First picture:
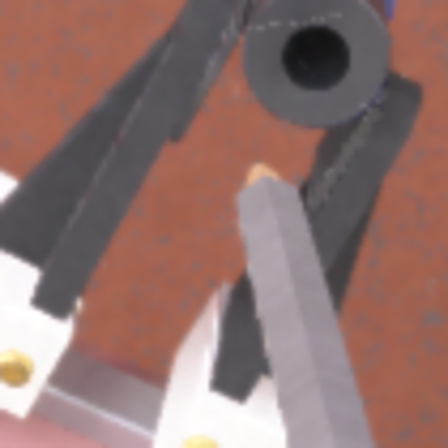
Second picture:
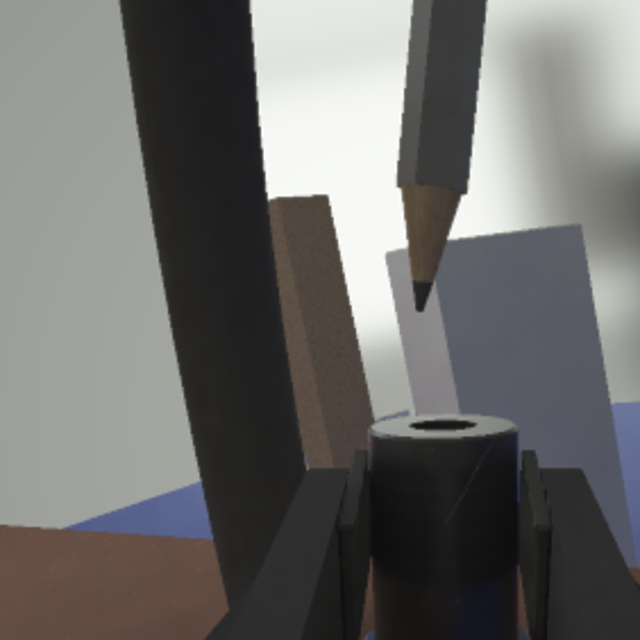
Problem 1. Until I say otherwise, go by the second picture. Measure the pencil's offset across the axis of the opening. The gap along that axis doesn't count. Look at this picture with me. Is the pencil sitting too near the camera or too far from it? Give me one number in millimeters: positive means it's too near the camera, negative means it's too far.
+10 mm
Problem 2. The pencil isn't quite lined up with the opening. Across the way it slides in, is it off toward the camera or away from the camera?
toward
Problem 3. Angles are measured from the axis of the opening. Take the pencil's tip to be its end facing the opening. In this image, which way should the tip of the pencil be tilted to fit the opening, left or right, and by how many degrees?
Right, 7 degrees
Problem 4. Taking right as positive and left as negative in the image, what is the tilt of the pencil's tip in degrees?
-7°
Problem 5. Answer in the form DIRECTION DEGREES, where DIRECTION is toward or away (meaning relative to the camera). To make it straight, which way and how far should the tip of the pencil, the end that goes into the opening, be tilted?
away 3
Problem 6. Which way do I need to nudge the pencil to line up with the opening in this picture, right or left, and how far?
Right, 2 mm
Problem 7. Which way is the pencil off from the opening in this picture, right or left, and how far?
Left, 2 mm
